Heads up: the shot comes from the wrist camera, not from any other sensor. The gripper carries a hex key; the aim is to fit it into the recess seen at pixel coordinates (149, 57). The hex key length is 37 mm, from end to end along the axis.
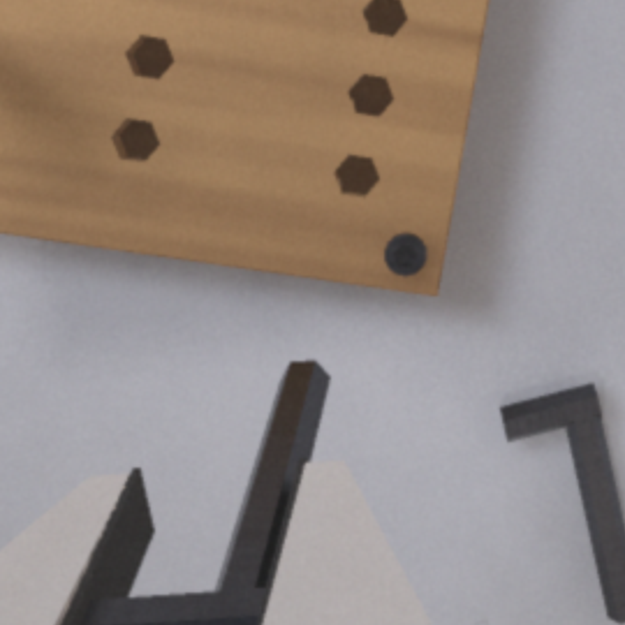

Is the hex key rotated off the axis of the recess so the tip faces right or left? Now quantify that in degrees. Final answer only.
right, 4 degrees

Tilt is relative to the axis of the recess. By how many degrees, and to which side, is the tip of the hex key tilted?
4° to the right

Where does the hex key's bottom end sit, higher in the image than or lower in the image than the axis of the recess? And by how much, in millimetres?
lower, 37.0 mm

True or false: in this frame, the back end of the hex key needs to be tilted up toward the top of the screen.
True

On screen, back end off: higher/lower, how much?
Lower, 21°

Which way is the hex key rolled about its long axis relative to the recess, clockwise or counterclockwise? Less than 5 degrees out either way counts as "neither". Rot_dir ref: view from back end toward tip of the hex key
counterclockwise

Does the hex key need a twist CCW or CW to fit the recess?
It needs a 13° twist CW.

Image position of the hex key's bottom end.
(306,376)

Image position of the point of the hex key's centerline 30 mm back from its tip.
(248,585)

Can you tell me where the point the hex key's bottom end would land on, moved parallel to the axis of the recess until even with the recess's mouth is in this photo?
(328,323)

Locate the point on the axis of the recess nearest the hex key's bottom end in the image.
(84,49)
